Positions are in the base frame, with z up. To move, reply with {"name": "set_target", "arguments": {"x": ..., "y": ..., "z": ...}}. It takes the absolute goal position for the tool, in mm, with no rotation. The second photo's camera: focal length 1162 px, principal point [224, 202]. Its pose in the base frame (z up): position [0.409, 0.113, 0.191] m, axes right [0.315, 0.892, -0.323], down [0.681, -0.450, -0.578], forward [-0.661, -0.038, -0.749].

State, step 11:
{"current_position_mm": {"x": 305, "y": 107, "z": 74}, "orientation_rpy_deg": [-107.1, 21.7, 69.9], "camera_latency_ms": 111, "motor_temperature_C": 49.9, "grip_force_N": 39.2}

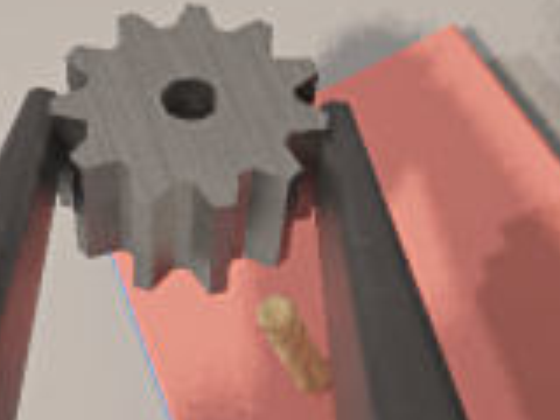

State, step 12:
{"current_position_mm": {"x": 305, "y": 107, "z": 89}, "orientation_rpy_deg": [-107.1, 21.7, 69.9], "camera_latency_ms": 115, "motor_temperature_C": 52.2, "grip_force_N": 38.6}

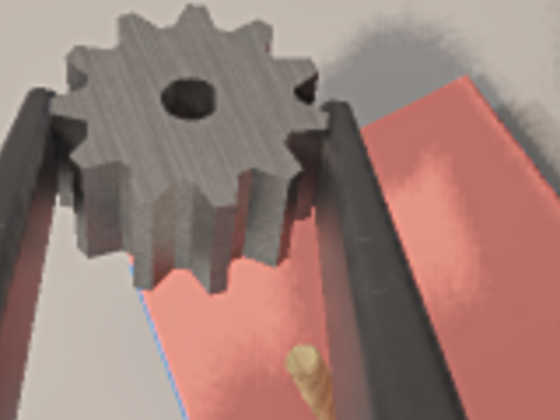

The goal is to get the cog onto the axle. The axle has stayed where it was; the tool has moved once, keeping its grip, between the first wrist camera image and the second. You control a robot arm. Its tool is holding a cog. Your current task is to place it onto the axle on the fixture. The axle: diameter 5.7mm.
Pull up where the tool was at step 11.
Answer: {"x": 305, "y": 107, "z": 74}
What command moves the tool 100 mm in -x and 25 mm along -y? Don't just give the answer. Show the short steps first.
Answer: Now at {"x": 305, "y": 107, "z": 89}
Move by {"x": -100, "y": -25, "z": 0}
x: 305 - 100 = 205
y: 107 - 25 = 82
z: 89 + 0 = 89
Answer: {"name": "set_target", "arguments": {"x": 205, "y": 82, "z": 89}}
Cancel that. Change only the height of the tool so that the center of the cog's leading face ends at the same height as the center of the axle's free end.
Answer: {"name": "set_target", "arguments": {"x": 305, "y": 107, "z": 45}}
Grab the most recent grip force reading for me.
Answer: 38.6 N
